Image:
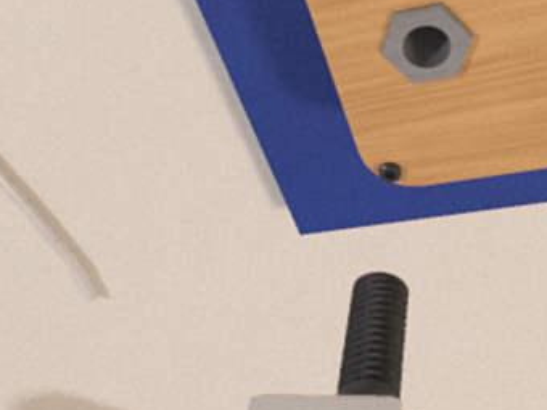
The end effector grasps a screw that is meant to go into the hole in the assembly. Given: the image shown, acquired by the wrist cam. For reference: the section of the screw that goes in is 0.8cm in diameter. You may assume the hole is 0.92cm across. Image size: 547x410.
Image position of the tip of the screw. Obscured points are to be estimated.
(380, 289)

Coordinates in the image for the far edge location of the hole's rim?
(424, 68)

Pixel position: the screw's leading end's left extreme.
(352, 286)

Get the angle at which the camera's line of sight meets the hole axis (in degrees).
31°

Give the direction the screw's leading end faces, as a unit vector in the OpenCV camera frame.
[0.12, -0.70, 0.71]

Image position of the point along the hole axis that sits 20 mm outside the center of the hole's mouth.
(421, 108)

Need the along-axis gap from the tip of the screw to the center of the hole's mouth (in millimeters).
62.3 mm

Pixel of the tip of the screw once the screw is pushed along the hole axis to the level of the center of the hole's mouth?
(409, 48)
